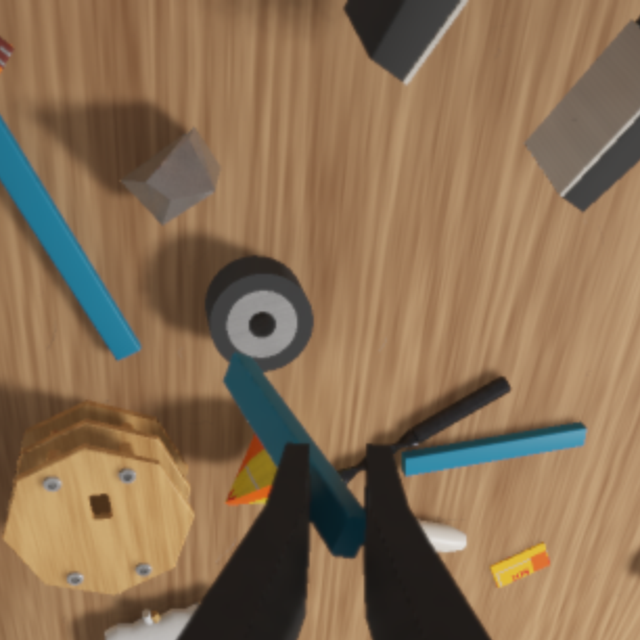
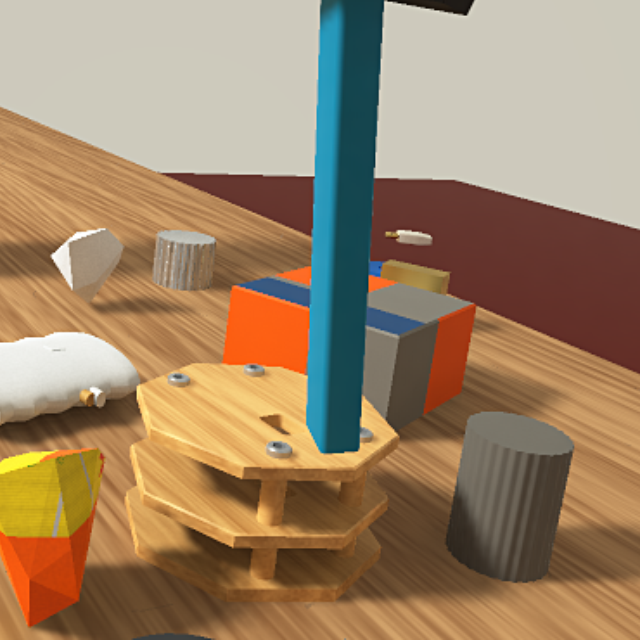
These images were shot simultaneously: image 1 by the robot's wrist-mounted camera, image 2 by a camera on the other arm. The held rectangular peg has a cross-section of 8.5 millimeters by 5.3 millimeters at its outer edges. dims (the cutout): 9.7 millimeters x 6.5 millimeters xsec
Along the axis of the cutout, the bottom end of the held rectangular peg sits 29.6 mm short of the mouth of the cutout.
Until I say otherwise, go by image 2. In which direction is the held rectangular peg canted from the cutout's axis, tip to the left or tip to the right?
Right
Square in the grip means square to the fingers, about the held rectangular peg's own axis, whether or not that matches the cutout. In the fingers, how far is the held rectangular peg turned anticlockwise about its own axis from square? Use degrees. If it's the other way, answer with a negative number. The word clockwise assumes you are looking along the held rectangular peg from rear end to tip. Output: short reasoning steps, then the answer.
Across its tip, its midline runs from (312, 437) to (351, 434)
Square in the fingers, that would run from (316, 441) to (347, 430)
So it's rolled about 25° clockwise
So: -25
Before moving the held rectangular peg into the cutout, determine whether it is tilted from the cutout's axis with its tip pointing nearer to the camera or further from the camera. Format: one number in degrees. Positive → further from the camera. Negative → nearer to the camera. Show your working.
If it were straight, the held rectangular peg would be seen about 67° from end-on
It's seen about 59° from end-on
Its rear end leans 67 - 59 = 8° nearer to the camera, so its tip points further from the camera
So: 8
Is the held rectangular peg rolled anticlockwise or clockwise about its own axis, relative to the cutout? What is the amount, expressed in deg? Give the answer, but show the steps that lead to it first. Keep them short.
Across its tip, its midline runs from (312, 437) to (351, 434)
Matched to the cutout, that would run from (316, 441) to (347, 430)
So it's rolled about 24° clockwise
So: 24 degrees clockwise
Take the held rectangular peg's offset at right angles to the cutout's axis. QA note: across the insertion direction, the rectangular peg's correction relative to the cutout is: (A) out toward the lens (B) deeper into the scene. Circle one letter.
B
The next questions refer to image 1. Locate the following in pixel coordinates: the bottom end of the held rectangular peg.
(237, 369)
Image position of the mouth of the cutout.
(100, 507)
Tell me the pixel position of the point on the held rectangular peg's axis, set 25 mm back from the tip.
(269, 416)
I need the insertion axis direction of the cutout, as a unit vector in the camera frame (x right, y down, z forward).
[-0.21, -0.58, 0.79]
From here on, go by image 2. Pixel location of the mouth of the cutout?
(282, 424)
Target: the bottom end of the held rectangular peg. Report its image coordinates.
(331, 435)
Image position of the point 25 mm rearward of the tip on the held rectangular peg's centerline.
(339, 260)
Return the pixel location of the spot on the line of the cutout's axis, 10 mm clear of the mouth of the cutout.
(288, 380)
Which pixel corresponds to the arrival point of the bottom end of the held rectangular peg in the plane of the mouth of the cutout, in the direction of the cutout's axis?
(302, 631)
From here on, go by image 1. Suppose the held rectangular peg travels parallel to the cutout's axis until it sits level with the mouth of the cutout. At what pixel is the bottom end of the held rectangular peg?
(224, 320)
